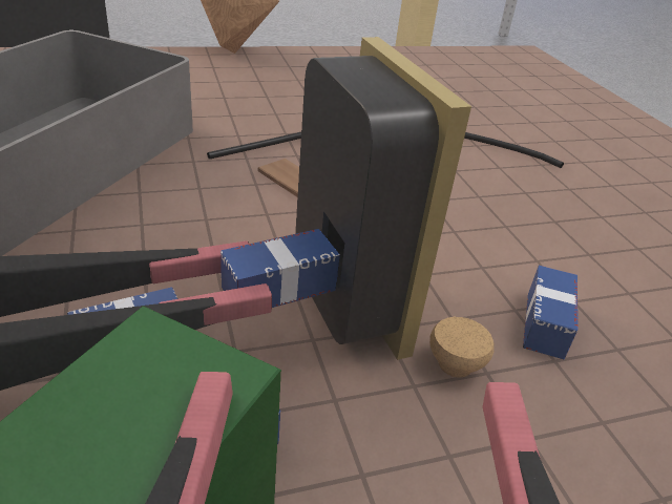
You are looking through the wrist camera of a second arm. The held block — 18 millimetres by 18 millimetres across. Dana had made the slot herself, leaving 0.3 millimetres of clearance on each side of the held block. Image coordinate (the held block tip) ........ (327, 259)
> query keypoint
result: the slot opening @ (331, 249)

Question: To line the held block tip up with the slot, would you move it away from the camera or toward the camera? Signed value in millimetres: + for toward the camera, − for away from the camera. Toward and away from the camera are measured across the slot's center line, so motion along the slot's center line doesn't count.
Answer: +2.8
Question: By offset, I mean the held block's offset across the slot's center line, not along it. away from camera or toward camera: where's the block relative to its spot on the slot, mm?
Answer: away from camera, 2.8 mm
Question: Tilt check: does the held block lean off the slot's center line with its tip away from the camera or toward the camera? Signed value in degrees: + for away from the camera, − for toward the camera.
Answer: +5
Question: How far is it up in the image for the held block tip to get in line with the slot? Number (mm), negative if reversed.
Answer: +3.4
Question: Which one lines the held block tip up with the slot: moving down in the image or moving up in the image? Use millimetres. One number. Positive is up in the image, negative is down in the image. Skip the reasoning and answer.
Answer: +3.4
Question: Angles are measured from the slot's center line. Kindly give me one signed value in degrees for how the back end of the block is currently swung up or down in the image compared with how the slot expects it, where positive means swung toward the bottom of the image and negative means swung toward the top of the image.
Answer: +4°
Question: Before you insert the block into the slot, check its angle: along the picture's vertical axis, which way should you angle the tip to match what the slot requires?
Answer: Down
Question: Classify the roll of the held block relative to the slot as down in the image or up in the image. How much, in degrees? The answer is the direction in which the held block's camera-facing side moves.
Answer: down, 1 degree
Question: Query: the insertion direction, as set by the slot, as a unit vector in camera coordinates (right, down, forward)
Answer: [0.93, -0.15, 0.34]
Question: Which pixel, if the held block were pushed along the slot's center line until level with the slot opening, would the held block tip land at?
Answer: (330, 258)
